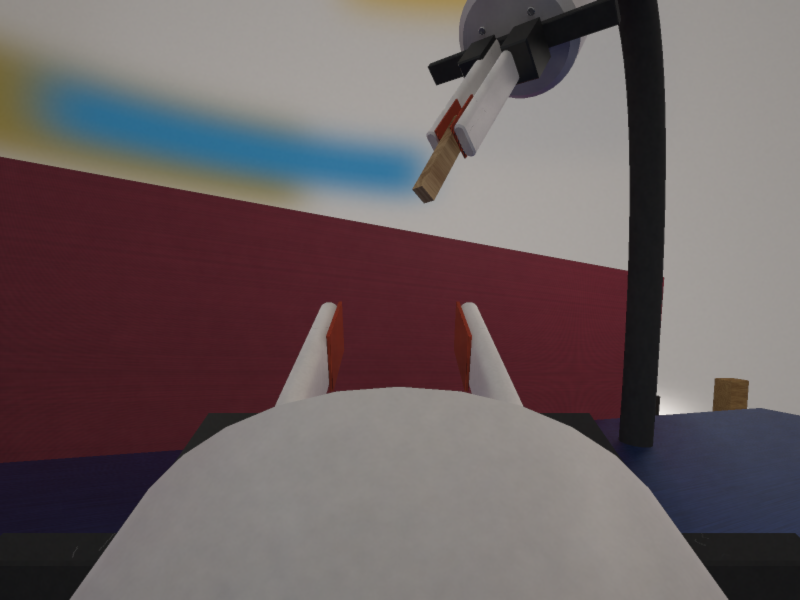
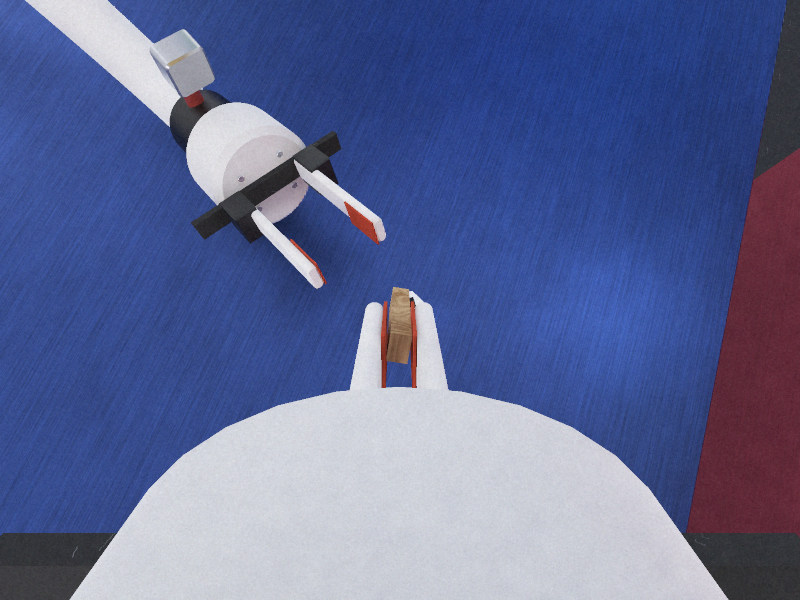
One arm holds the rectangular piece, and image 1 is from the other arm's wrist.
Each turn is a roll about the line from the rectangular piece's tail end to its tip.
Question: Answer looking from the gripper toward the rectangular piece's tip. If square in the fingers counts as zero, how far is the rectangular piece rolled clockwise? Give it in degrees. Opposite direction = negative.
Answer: 9
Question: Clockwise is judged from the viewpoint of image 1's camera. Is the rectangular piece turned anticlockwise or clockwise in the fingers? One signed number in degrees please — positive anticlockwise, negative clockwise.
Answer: 9
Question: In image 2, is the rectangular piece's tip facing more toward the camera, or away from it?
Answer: away
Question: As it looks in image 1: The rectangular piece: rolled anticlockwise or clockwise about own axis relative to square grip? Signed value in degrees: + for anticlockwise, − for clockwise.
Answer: 9
